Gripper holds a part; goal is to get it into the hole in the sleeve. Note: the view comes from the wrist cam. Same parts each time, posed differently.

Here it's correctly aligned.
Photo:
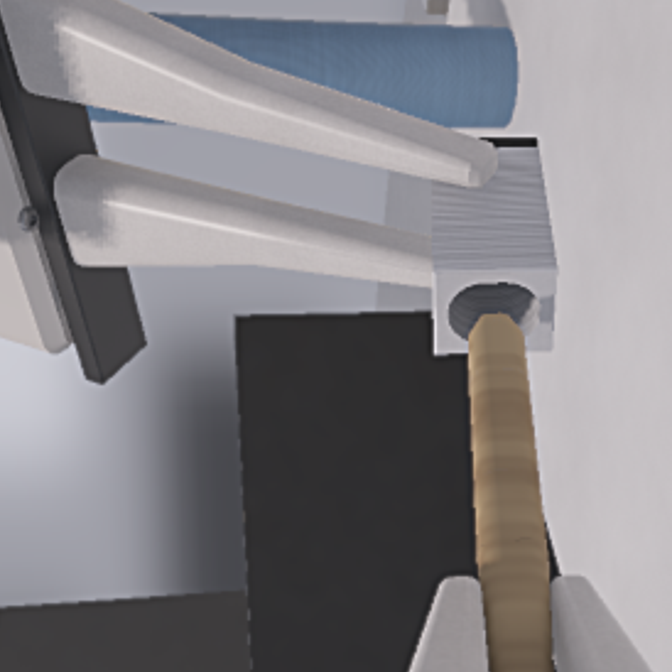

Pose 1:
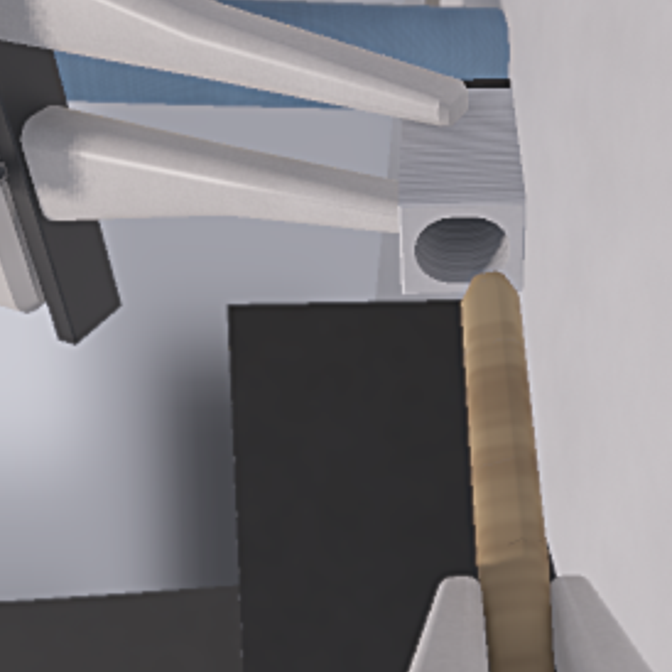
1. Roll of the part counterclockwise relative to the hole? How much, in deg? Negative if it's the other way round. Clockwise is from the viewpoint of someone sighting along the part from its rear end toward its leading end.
12.3
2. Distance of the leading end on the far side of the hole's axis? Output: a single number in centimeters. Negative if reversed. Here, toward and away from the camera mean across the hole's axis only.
0.13
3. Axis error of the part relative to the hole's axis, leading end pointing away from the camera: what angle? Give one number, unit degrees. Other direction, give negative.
-9.7
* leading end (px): (488,281)
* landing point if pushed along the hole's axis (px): (487,256)
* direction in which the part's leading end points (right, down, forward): [-0.03, -0.77, 0.63]

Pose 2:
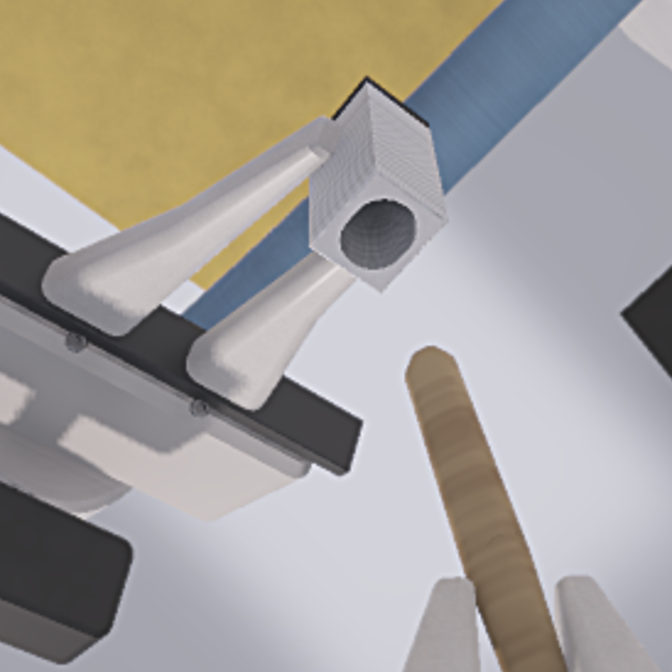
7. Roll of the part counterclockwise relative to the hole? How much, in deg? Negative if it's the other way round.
-25.3
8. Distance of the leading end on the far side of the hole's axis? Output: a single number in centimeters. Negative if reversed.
0.55
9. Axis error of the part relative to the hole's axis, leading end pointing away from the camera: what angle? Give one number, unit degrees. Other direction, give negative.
3.2
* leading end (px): (425,357)
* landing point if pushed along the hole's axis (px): (412,260)
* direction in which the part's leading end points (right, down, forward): [-0.19, -0.55, 0.81]

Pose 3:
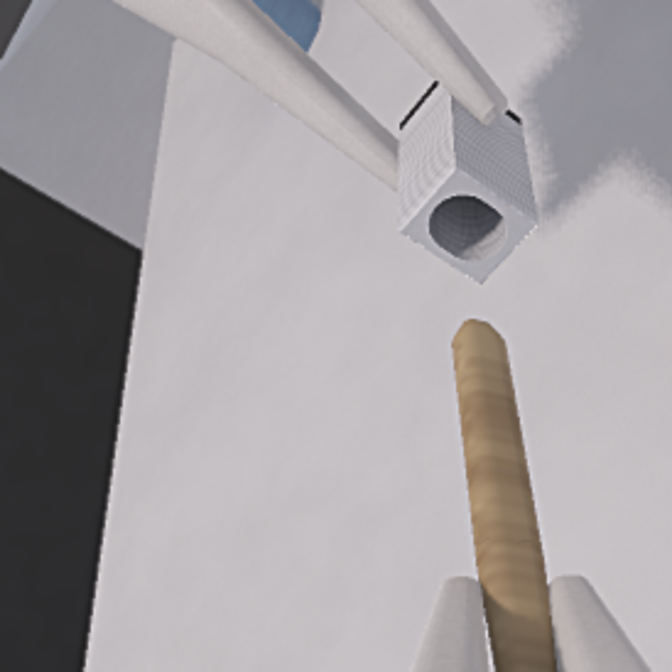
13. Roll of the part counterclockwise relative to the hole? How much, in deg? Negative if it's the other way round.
18.3
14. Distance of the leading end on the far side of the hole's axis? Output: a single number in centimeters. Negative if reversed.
-0.02
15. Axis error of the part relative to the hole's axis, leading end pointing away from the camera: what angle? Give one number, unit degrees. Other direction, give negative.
0.3
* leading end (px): (476,329)
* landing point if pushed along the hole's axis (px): (468,227)
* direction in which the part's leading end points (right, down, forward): [-0.05, -0.64, 0.77]

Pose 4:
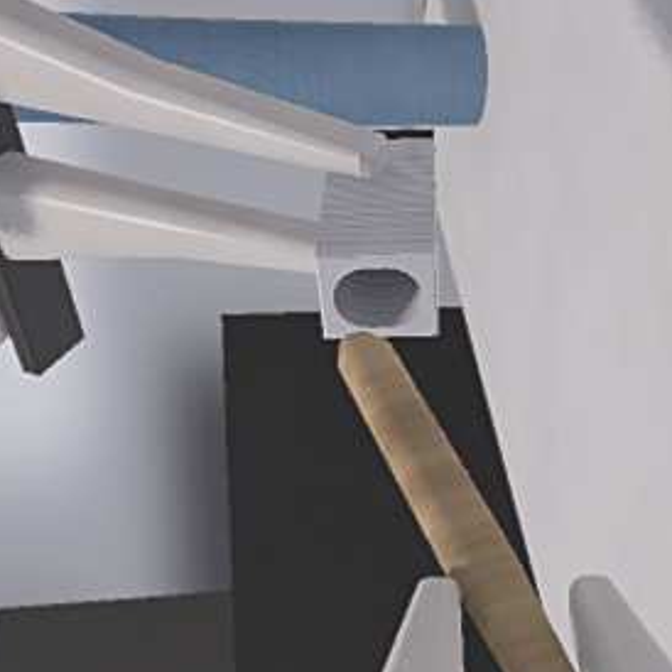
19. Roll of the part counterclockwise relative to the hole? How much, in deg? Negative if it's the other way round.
-2.1
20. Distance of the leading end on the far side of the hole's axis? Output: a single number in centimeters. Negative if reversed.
-0.06
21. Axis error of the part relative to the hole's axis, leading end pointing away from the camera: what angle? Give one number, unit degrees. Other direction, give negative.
3.1
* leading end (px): (356,341)
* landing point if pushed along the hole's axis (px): (360,293)
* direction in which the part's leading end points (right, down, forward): [-0.36, -0.60, 0.71]

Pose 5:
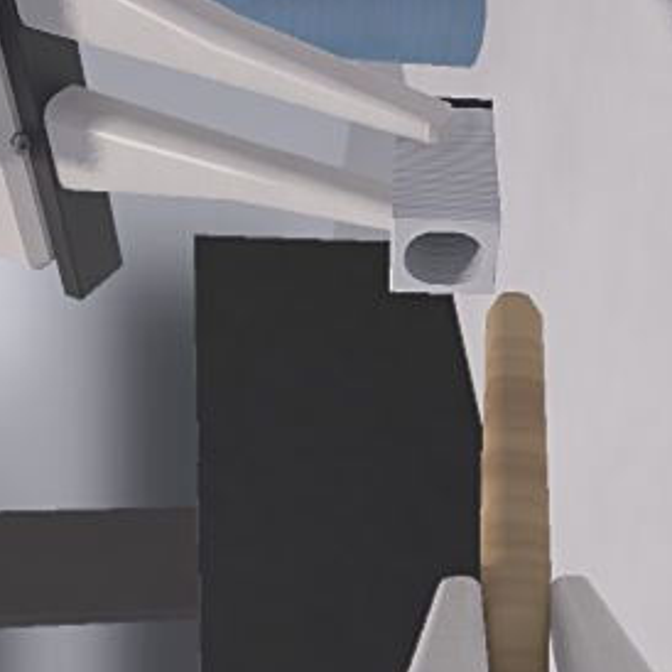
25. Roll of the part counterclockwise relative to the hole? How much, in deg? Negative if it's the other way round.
-1.2
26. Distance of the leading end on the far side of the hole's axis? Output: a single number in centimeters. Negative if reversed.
-1.18
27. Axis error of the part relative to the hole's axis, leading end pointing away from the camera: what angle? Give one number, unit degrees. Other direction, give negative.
-1.1
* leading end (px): (514,300)
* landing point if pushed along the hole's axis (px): (505,196)
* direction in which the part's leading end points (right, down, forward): [0.05, -0.72, 0.69]

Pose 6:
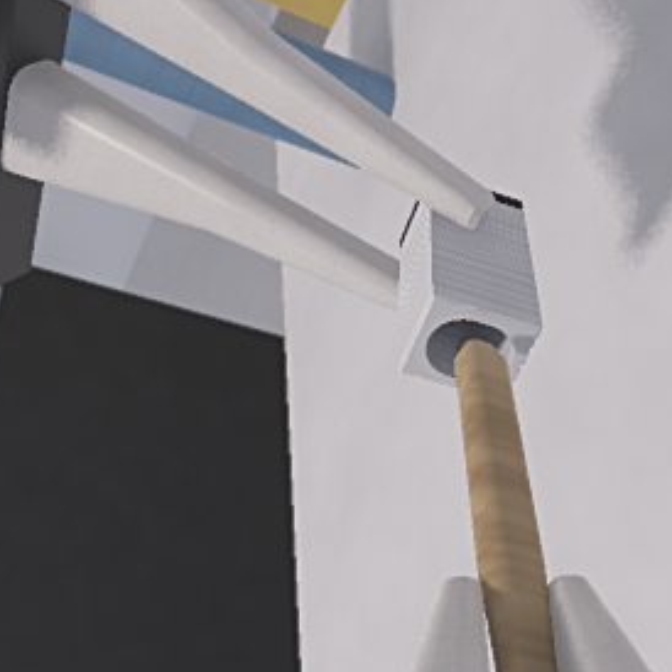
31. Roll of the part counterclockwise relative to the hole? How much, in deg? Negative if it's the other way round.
-2.7
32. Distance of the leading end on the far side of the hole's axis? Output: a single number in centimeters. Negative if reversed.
-0.31
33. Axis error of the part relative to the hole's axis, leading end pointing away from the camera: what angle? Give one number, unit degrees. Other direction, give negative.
3.9
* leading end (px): (479,350)
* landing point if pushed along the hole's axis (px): (477,334)
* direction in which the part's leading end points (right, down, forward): [-0.04, -0.57, 0.82]

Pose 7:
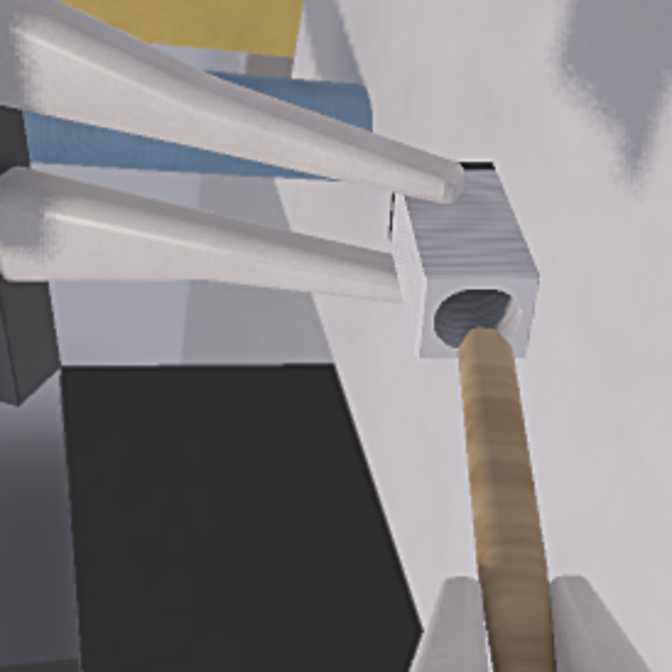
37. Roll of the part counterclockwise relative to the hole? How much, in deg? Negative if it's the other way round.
-2.1
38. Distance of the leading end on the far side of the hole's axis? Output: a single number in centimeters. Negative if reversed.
-0.28
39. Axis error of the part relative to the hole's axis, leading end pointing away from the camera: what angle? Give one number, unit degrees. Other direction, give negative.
2.0
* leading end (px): (483,337)
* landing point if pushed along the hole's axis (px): (473,305)
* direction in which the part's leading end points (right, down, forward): [-0.03, -0.61, 0.79]
